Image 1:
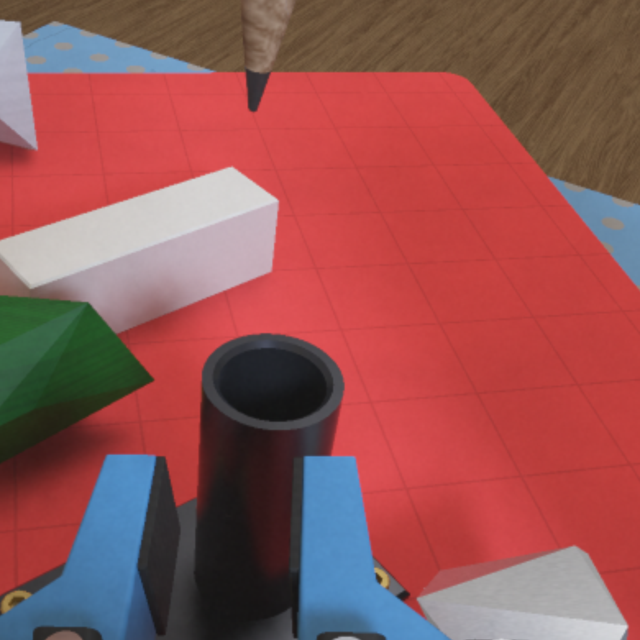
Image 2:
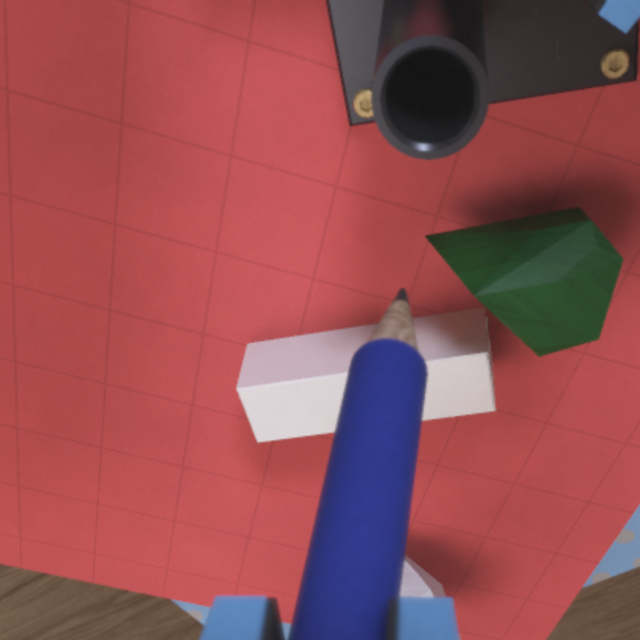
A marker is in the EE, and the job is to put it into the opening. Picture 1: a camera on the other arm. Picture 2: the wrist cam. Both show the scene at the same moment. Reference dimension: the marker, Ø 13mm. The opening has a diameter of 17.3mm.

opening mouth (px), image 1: (273, 378)
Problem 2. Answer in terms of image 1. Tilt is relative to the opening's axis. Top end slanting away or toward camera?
away
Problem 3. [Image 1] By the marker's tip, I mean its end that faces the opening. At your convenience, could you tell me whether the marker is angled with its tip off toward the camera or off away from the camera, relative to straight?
Toward
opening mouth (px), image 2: (430, 100)
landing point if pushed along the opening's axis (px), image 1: (238, 300)
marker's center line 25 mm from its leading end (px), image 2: (388, 372)
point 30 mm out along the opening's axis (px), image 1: (293, 211)
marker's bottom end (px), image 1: (252, 110)
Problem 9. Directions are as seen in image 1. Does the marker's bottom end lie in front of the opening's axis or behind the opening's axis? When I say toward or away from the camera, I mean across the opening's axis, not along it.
behind
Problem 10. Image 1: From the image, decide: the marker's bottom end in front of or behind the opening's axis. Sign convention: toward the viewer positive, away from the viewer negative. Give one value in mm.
-19.5
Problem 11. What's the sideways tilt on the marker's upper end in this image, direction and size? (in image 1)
Right, 3.2°
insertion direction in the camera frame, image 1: [-0.09, 0.70, 0.71]
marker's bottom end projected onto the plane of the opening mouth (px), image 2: (407, 202)
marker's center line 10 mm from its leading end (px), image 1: (262, 39)
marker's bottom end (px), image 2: (402, 291)
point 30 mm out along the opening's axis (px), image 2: (428, 170)
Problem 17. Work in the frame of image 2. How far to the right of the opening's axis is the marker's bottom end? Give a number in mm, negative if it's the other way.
-3.7
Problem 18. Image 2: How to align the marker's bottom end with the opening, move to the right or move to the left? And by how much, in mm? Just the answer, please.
3.7 mm right
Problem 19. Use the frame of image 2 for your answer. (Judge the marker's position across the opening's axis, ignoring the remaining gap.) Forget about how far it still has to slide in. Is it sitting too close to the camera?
No
